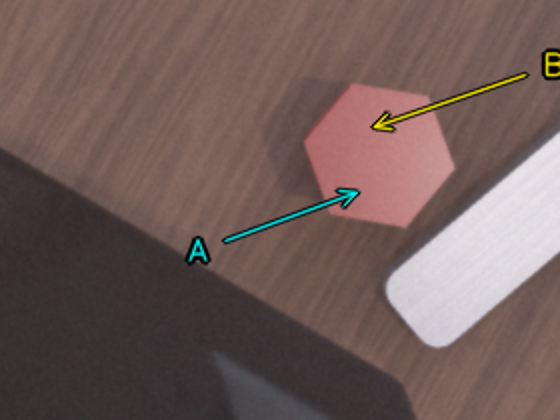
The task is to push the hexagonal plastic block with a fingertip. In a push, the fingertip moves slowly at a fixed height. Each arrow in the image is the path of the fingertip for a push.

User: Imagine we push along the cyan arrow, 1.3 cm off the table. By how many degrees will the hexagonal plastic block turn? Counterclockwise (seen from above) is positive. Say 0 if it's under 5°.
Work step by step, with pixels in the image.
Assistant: The push goes from (225, 241) to (356, 192).
In the image, it goes mostly right.
The center of mass is at (373, 152).
The push's line passes below the center of mass.
Pushing right, below the center of mass, turns it counterclockwise.
Answer: 31
